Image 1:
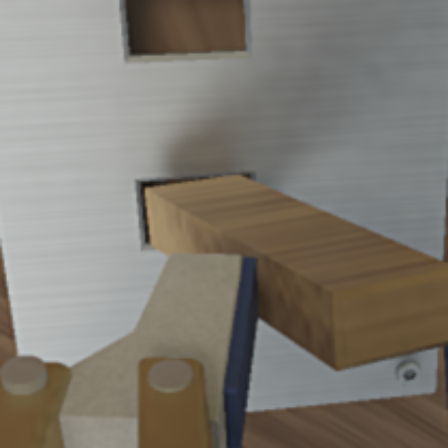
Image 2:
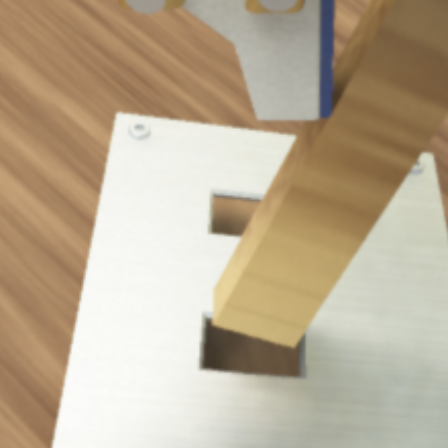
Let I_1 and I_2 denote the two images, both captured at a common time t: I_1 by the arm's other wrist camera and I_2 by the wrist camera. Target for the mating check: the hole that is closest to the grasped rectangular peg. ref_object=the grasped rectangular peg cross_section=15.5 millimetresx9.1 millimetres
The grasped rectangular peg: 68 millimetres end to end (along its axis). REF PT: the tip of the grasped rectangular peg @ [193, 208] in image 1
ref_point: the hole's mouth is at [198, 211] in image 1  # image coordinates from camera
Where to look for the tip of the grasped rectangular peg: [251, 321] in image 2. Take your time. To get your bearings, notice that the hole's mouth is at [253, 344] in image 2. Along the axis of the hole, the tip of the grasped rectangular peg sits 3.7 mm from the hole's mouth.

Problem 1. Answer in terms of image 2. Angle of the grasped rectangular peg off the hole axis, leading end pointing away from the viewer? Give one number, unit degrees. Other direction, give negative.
-15
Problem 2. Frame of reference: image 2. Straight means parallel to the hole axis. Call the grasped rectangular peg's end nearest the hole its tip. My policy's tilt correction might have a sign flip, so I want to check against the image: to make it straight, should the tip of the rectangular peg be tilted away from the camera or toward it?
The tip should be tilted away from the camera.
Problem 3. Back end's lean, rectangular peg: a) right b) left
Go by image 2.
a
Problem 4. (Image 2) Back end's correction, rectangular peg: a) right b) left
b
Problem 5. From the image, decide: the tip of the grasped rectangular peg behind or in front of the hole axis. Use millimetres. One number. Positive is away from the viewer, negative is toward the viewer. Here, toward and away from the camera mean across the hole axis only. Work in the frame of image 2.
2
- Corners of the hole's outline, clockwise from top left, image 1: [140, 183], [251, 176], [253, 238], [145, 246]
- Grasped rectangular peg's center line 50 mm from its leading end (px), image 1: [329, 281]
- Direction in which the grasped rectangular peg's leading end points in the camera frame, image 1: [-0.46, -0.26, 0.85]
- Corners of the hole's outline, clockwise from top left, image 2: [206, 314], [300, 323], [301, 375], [202, 366]
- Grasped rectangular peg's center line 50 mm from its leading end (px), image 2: [390, 89]
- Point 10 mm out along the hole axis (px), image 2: [261, 312]
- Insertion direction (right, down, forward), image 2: [-0.19, 0.63, 0.75]
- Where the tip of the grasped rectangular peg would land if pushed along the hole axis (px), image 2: [248, 333]
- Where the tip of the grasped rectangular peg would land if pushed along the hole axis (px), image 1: [191, 199]
